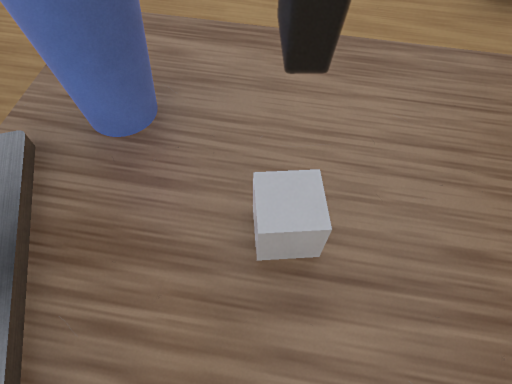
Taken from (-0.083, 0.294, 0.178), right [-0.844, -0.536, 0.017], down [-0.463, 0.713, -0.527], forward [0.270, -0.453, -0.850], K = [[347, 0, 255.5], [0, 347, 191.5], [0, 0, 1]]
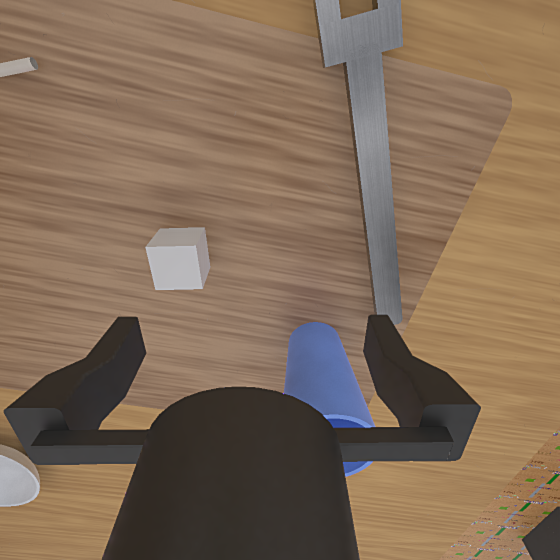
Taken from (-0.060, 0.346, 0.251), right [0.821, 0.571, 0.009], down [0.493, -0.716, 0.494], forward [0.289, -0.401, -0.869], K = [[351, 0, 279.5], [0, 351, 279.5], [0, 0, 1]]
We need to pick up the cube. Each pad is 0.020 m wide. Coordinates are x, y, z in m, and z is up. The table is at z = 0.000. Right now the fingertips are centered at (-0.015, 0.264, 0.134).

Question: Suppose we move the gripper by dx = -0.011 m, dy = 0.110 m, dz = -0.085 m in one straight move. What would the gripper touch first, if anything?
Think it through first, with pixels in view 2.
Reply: Path of the gripper's tip: (254, 335) to (364, 72)
Height above the table: 0.134 m to 0.048 m
Nothing is in the way.
Answer: Nothing

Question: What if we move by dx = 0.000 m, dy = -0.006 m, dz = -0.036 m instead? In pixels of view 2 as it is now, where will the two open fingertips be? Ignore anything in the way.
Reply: (160, 299) and (342, 298)

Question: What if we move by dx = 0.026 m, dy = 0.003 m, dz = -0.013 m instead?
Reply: (205, 338) and (404, 337)

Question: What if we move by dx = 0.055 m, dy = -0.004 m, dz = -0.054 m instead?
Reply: (254, 323) and (409, 322)

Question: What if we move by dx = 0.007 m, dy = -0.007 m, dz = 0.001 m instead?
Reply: (150, 355) and (367, 354)
